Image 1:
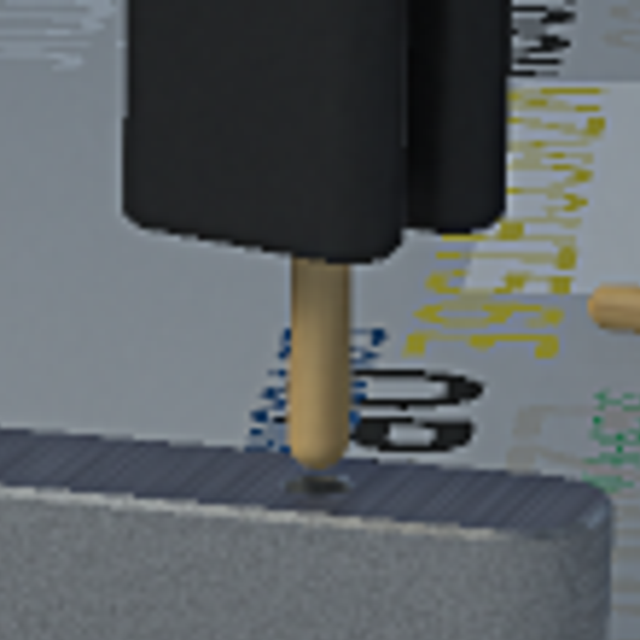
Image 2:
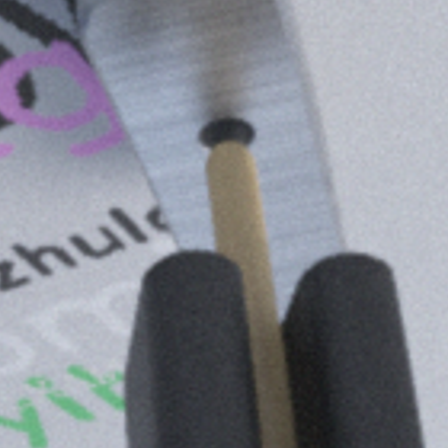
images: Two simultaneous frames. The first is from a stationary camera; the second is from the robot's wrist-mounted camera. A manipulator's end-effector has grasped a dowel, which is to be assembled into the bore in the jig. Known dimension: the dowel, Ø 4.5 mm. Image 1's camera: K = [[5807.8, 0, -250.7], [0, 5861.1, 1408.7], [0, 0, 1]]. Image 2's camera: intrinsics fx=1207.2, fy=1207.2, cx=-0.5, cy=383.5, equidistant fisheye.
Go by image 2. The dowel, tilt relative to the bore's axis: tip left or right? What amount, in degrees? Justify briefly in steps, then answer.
Tip at (227, 147)
20 mm back along its center line: (254, 345)
If it were straight, that would be at (253, 345)
The difference has a component of 1.4 px right
At about 12.53 px/mm, that's 1.4 / 12.53 = 0.1 mm
Its rear end leans asin(0.1 / 20) = 0° that way
Answer: 0 deg

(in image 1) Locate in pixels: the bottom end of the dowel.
(318, 467)

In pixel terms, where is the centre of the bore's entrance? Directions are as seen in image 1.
(318, 485)

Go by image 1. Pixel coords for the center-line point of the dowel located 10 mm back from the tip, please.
(320, 331)

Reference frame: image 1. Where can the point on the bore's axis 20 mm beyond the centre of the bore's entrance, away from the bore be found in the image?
(323, 209)

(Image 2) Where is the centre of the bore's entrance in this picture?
(226, 136)

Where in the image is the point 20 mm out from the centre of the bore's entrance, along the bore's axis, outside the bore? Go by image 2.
(252, 331)

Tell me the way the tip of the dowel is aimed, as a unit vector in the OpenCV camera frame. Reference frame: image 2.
[-0.01, -0.89, 0.47]

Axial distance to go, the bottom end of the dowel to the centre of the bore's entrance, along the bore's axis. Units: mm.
1.3 mm

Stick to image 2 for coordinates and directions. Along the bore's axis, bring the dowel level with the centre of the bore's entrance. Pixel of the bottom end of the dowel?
(225, 136)

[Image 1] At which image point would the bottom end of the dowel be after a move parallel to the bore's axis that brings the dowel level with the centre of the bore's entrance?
(318, 485)
